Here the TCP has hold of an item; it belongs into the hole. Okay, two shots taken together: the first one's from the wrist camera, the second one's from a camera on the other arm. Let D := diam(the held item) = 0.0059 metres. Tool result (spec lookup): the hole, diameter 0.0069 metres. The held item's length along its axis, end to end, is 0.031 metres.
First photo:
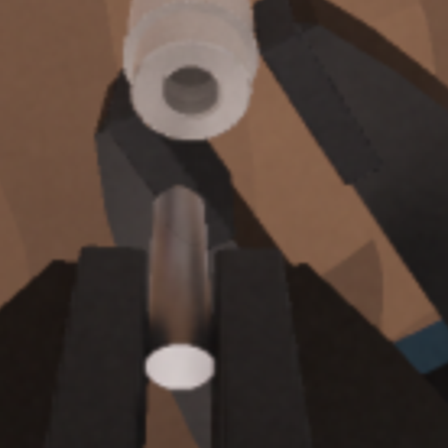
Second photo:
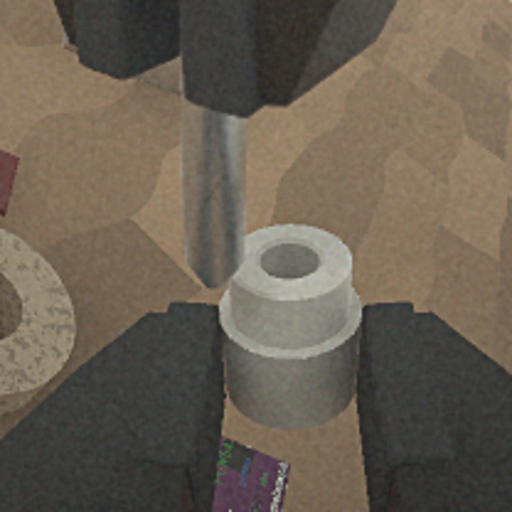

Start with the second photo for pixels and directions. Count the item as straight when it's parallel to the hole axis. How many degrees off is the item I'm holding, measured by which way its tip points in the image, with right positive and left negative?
-3°
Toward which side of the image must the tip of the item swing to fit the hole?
Right
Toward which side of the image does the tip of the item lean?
Left
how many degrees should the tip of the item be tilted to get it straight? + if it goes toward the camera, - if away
-3°
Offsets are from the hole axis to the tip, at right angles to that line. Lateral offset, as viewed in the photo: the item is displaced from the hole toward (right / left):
Left
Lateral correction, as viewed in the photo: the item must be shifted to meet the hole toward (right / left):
Right
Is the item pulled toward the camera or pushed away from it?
pulled
